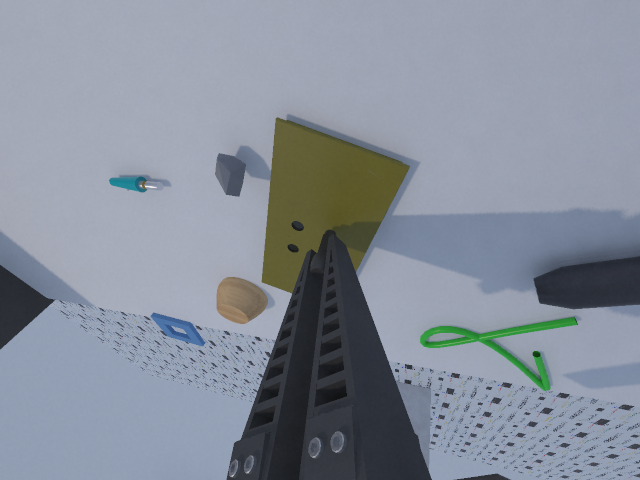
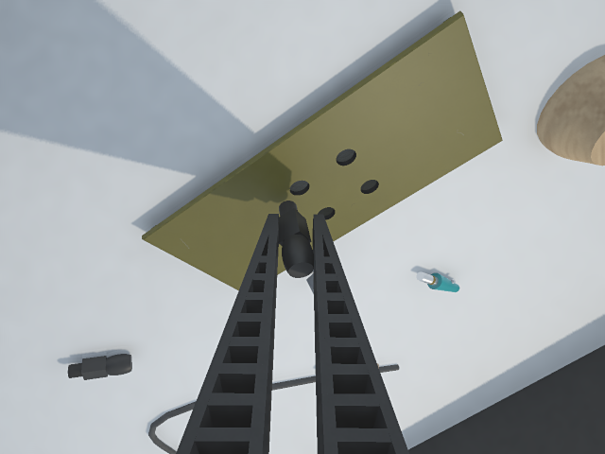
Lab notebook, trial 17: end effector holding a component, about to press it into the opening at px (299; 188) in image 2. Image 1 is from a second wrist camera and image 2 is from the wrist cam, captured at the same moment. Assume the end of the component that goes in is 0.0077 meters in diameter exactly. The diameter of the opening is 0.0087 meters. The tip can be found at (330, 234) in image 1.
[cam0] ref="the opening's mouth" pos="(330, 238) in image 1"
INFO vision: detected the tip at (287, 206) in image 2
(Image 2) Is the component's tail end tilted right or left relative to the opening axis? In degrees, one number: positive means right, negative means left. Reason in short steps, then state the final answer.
Tip at (287, 206)
30 mm back along its center line: (299, 262)
If it were straight, that would be at (305, 262)
The difference has a component of 5.5 px left
At about 2.64 px/mm, that's 5.5 / 2.64 = 2.1 mm
Its tail end leans asin(2.1 / 30) = 4° that way, so its tip points right
So: -4
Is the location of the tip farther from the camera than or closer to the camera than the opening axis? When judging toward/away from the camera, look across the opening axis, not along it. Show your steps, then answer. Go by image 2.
Image 2: tip at (287, 206), opening at (299, 188)
Image 1: tip at (330, 234), opening at (330, 238)
Let g be the gap along the axis, d the offset away from image 2's camera, and s the offset to the right in image 2
s ≈ -7.4 mm
In image 2 it looks 5.7 mm out along the axis: 0.72 g + 0.69 d + 0.02 s = 5.7
In image 1 it looks -1.1 mm across the axis (right is positive): -0.94 d - 0.33 s = -1.1
Solving: g = 4.5 mm, d = 3.8 mm
So: Farther
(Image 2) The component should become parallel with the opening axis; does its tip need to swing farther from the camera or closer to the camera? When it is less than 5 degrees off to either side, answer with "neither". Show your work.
Tip at (287, 206)
30 mm back along its center line: (299, 262)
If it were straight, that would be at (305, 262)
The difference has a component of 2.1 px closer to the camera
At about 1.5 px/mm, that's 2.1 / 1.5 = 1.4 mm
Its tail end leans asin(1.4 / 30) = 3° that way, so its tip points farther from the camera
So: neither
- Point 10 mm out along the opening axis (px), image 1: (326, 248)
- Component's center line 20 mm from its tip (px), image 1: (324, 256)
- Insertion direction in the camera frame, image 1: [0.26, -0.70, 0.67]
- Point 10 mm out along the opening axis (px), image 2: (305, 204)
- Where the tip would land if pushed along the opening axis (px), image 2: (285, 199)
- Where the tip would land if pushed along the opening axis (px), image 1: (332, 229)
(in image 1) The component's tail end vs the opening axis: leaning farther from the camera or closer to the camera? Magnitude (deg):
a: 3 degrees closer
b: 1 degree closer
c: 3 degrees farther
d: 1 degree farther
a
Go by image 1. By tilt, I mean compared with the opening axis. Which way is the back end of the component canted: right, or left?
It's canted right.
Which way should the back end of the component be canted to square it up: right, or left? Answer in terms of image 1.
It should be canted left.
